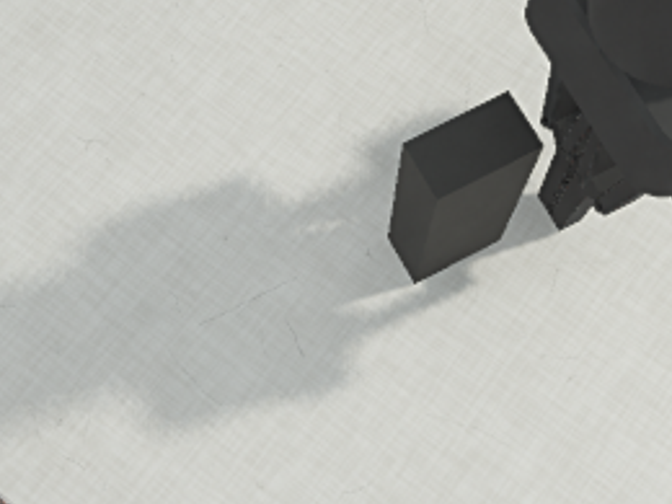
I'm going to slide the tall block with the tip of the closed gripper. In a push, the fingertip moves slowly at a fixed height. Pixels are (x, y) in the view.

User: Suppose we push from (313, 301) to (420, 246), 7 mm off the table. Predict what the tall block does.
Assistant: It slides along with almost no turn.

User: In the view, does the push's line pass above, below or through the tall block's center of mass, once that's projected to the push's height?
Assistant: Through it

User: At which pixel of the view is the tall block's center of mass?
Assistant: (456, 197)

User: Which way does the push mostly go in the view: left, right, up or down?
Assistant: right
